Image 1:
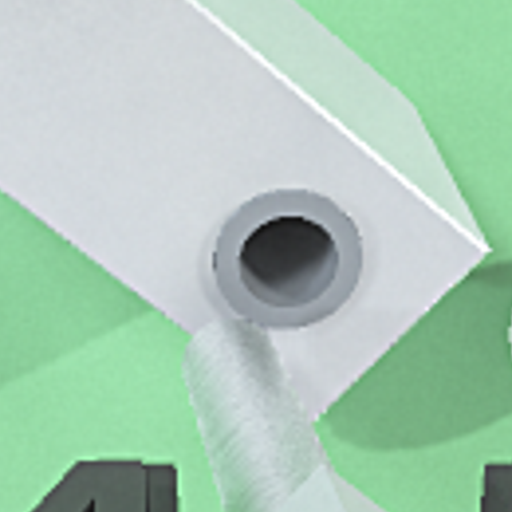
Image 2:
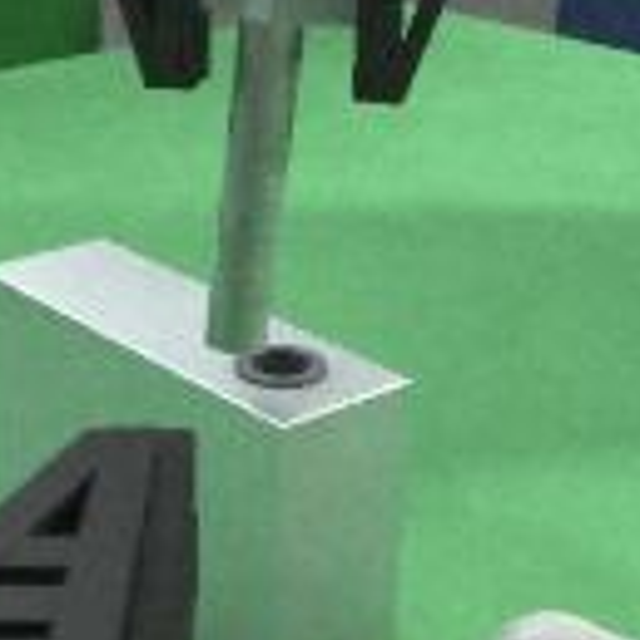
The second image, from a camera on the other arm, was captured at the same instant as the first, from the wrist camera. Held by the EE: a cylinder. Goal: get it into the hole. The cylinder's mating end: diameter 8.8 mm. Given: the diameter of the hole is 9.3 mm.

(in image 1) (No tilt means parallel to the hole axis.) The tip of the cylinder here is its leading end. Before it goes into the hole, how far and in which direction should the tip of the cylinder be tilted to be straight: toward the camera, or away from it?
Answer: 6° toward the camera
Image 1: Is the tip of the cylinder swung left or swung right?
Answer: It's swung left.
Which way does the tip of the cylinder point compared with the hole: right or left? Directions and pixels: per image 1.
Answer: Left
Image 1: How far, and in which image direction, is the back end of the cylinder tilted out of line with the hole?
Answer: 5° to the right
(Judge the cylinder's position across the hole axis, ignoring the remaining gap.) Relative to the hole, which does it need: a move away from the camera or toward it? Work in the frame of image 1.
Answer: toward
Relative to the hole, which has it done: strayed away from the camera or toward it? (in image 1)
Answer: away
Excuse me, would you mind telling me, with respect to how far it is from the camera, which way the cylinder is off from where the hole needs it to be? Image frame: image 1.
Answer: Too far from the camera
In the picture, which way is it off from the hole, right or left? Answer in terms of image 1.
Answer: left
